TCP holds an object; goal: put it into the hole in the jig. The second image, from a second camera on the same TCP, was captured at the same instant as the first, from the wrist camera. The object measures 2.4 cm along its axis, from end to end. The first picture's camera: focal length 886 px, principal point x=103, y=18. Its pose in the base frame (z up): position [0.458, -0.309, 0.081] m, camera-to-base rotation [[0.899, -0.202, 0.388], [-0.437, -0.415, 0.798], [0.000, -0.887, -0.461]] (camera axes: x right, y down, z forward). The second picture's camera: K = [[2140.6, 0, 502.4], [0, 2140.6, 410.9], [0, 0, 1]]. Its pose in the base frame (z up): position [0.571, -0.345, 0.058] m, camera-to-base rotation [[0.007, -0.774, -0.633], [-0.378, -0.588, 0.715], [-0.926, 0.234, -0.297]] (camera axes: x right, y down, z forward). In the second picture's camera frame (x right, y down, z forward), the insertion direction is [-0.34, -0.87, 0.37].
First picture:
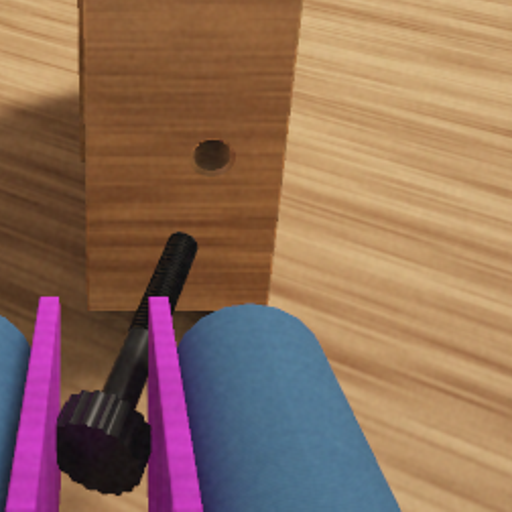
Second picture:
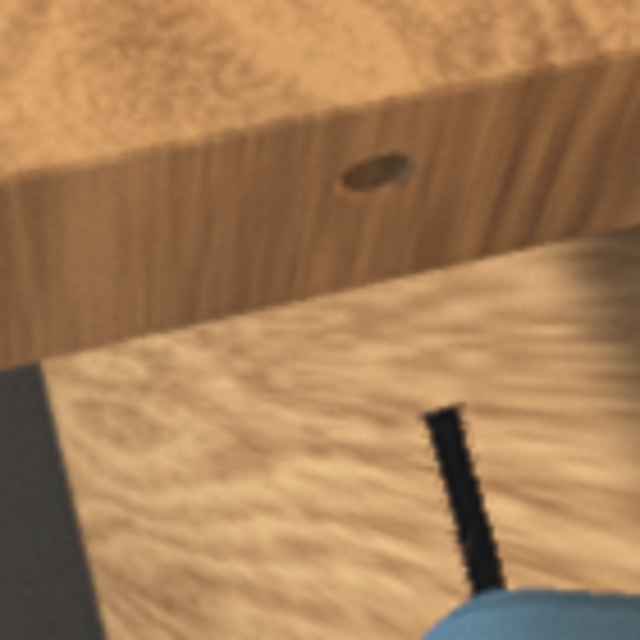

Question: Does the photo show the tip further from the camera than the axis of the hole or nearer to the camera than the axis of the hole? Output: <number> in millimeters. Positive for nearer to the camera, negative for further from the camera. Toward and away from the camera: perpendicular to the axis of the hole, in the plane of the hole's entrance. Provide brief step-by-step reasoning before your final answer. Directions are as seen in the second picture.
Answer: The second picture: tip at x=441, y=408, hole at x=376, y=178
The first picture: tip at x=183, y=243, hole at x=212, y=157
Let g be the gap along the axis, d the offset away from the second picture's camera, and s the offset to the right in the second picture
s ≈ -1.2 mm
In the second picture it looks 13.6 mm out along the axis: 0.88 g + 0.48 d = 13.6
In the first picture it looks -4.1 mm across the axis (right is positive): -0.99 d + 0.1 s = -4.1
Solving: g = 13.3 mm, d = 4.0 mm
So: -4.0
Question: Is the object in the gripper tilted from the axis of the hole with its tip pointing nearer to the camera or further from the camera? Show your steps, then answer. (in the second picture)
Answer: If it were straight, the object would be seen about 68° from end-on
It's seen about 87° from end-on
Its back end leans 87 - 68 = 19° further from the camera, so its tip points nearer to the camera
So: nearer
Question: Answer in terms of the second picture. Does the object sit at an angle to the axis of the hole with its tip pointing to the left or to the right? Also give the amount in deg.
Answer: right, 6 degrees
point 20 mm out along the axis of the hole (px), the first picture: x=237, y=295
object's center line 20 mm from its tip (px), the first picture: x=111, y=416
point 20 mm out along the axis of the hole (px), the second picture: x=491, y=480
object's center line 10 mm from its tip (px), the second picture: x=486, y=576
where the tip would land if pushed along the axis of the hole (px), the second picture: x=368, y=215
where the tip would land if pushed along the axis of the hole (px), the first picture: x=173, y=158
